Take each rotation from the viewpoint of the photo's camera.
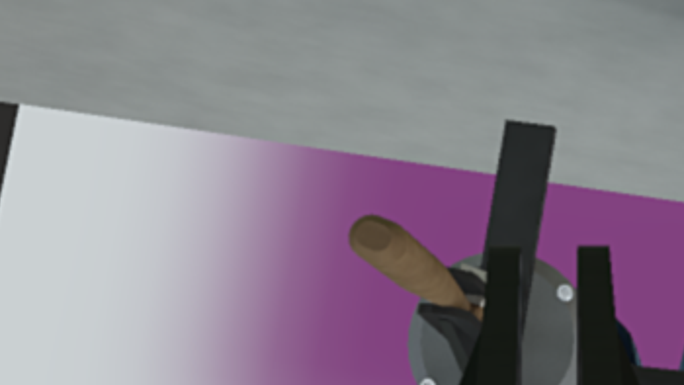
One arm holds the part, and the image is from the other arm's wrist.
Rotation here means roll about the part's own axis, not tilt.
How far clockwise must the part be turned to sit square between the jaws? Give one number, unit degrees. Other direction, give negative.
-13

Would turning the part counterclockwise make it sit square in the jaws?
yes

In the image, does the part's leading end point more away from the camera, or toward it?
toward
